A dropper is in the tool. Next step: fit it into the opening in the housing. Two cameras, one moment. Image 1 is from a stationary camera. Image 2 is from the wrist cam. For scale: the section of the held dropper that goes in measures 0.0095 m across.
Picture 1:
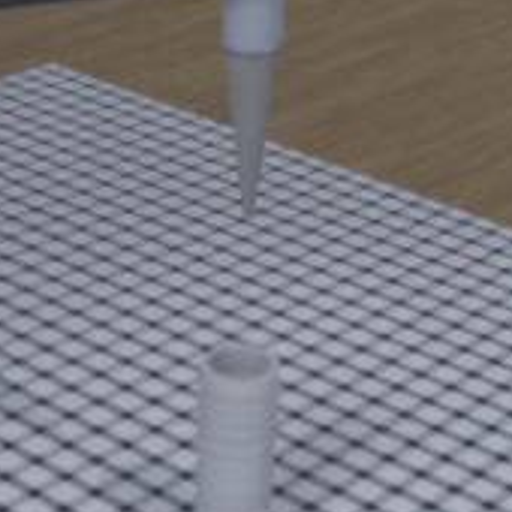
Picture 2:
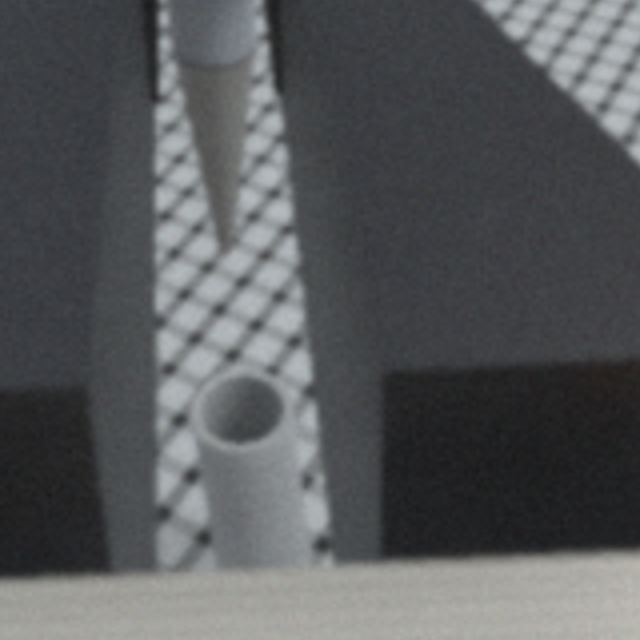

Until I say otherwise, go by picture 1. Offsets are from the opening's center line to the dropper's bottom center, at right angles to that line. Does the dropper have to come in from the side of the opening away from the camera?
No
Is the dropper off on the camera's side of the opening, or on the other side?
the camera's side
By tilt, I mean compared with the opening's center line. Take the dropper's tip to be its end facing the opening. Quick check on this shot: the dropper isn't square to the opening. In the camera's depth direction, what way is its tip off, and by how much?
Away from the camera, 3°
